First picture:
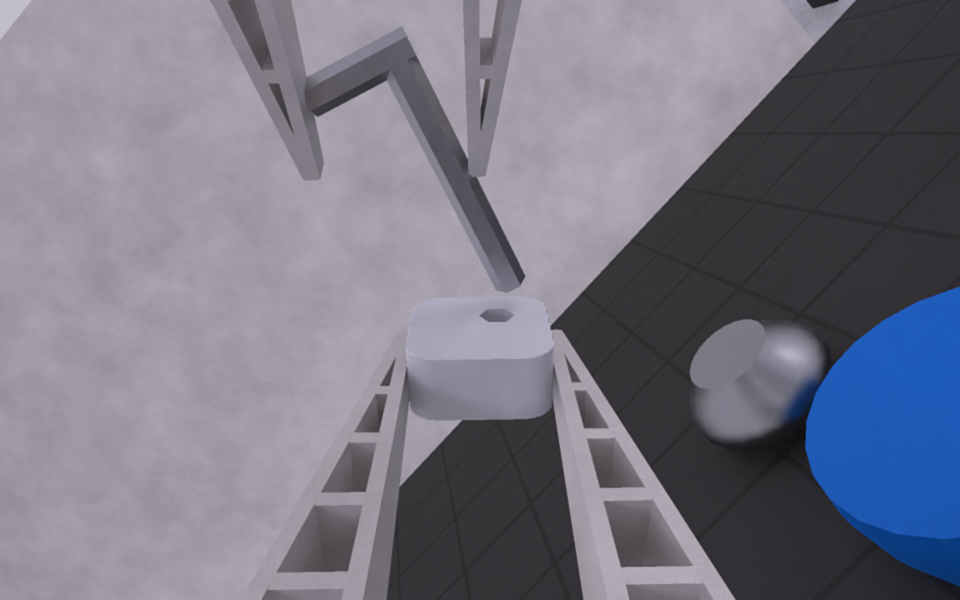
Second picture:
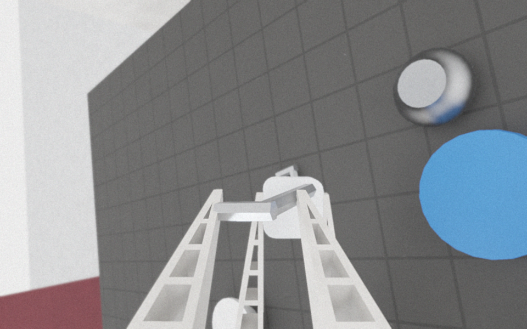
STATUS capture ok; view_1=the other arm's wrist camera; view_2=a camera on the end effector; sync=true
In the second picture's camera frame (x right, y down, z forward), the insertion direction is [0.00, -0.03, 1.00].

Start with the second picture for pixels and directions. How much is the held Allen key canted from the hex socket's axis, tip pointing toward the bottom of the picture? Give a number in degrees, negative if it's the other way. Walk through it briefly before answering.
Tip at (309, 189)
50 mm back along its center line: (275, 205)
If it were straight, that would be at (325, 201)
The difference has a component of 5.5 px toward the bottom of the picture
At about 2.34 px/mm, that's 5.5 / 2.34 = 2.4 mm
Its tail end leans asin(2.4 / 50) = 3° that way, so its tip points toward the top of the picture
So: -3
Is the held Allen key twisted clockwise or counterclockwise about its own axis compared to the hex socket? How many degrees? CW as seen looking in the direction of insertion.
Counterclockwise, 5 degrees
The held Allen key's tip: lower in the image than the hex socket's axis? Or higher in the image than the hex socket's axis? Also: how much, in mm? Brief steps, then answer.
Tip at (309, 189), hex socket at (301, 199)
Gap along the axis ≈ 5.7 mm
Pushed straight in, it lands at (308, 188)
Its miss has a component of 10.4 px toward the top of the picture
Scale that way ≈ 1.75 px/mm
Offset = 10.4 / 1.75 = 5.9 mm
So: Higher, 5.9 mm
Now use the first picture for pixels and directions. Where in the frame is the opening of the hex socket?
(496, 315)
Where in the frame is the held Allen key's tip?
(511, 284)
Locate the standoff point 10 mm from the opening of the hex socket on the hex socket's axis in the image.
(496, 278)
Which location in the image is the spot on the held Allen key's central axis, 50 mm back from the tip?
(420, 104)
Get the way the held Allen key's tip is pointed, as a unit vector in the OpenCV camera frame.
[0.44, 0.80, 0.41]
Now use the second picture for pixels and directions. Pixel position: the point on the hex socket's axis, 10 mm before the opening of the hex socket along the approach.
(303, 201)
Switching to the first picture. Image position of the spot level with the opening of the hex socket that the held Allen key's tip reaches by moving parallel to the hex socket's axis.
(511, 305)
